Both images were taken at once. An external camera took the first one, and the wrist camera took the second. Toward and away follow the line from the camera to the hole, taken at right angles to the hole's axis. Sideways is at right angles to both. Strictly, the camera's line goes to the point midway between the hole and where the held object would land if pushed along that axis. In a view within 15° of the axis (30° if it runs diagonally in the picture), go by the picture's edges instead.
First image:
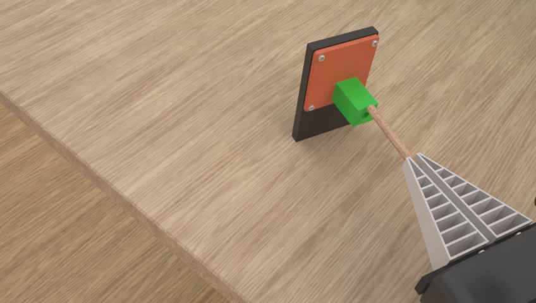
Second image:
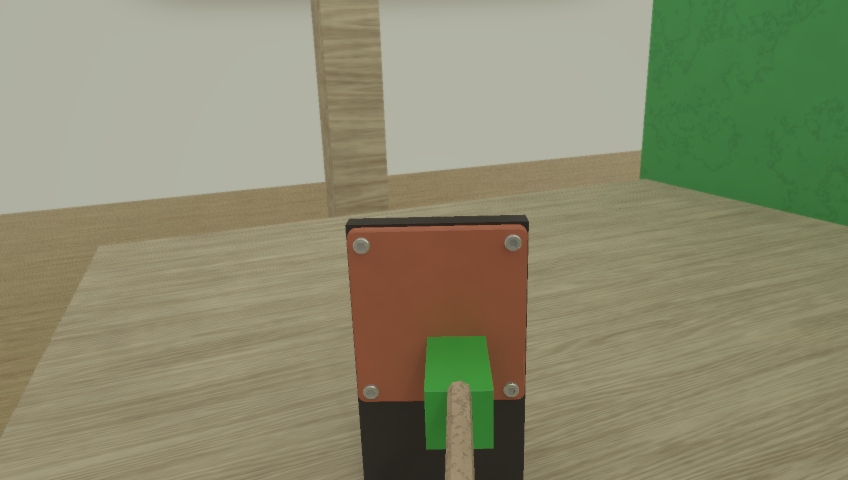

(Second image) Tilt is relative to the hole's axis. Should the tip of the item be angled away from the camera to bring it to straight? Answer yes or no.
yes
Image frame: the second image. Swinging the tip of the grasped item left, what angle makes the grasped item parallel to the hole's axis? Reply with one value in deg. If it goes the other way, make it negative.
1
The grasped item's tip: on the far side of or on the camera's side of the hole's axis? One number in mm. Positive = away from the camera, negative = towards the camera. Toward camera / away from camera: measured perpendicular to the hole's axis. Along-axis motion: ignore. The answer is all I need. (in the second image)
-12
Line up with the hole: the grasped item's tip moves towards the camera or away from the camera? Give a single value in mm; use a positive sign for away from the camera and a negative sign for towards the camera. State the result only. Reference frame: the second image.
12
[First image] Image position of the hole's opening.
(365, 115)
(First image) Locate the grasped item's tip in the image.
(369, 107)
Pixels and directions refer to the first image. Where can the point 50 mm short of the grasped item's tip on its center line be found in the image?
(401, 149)
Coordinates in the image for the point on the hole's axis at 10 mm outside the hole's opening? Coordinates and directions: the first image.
(371, 123)
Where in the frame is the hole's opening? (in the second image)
(459, 420)
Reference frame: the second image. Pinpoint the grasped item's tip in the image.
(459, 390)
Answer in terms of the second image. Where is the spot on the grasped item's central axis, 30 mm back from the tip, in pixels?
(459, 455)
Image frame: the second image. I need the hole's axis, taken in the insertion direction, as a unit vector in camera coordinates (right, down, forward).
[0.02, -0.28, 0.96]
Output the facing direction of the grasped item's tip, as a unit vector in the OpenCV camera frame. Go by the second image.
[0.04, -0.31, 0.95]
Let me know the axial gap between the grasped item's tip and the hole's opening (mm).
2 mm
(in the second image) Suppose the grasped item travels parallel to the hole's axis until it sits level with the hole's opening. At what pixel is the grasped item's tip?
(459, 386)
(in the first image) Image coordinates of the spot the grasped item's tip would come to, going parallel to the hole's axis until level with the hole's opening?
(368, 105)
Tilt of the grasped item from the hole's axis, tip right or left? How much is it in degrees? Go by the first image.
right, 2 degrees
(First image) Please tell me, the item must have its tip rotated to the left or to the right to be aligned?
To the left.
